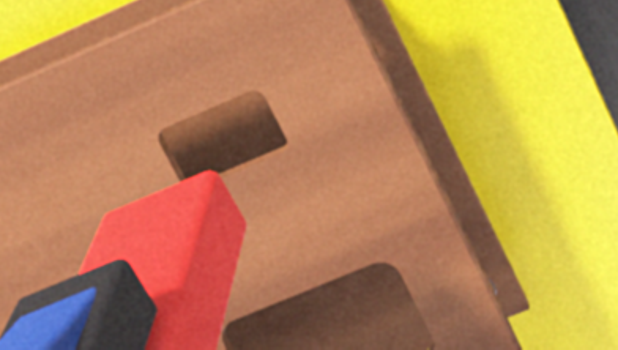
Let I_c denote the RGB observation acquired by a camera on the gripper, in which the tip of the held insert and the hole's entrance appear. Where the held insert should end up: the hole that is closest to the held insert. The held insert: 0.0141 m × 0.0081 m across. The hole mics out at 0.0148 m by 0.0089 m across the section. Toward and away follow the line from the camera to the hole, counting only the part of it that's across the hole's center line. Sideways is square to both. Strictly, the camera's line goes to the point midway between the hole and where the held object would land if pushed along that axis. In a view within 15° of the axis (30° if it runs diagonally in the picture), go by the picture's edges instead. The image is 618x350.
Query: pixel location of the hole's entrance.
(222, 140)
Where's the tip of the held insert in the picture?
(174, 223)
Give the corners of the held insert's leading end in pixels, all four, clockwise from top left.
(98, 216), (215, 167), (250, 229), (135, 276)
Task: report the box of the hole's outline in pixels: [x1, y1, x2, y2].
[153, 86, 291, 193]
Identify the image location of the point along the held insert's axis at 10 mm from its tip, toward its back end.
(157, 274)
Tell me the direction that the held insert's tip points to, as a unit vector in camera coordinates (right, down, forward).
[0.00, -0.34, 0.94]
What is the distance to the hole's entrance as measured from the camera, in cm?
17.1 cm
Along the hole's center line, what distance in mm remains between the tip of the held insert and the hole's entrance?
23.7 mm
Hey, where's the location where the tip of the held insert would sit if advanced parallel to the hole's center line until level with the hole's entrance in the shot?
(216, 140)
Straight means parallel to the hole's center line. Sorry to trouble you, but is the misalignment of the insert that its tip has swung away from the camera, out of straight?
No
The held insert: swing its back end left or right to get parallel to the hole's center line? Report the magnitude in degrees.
left, 4.0 degrees
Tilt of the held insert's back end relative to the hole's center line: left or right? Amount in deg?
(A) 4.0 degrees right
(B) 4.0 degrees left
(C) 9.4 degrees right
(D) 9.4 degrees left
A
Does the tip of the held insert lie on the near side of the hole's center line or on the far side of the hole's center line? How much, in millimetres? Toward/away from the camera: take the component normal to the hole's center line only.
far side, 0.4 mm
